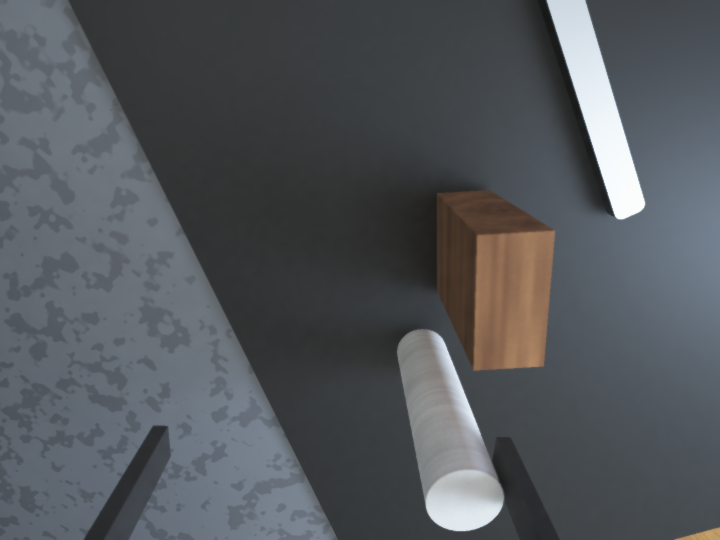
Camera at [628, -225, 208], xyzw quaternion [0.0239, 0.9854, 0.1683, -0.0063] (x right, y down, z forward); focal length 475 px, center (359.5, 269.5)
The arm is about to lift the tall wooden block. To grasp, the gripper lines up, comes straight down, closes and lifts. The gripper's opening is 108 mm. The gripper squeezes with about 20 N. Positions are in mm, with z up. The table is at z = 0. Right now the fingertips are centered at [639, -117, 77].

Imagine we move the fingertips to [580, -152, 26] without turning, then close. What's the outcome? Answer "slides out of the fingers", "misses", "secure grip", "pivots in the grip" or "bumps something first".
secure grip

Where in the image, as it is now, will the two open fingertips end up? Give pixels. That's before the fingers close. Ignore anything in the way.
[346, 278] and [604, 289]

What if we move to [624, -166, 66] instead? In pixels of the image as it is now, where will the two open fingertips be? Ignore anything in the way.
[204, 288] and [537, 303]
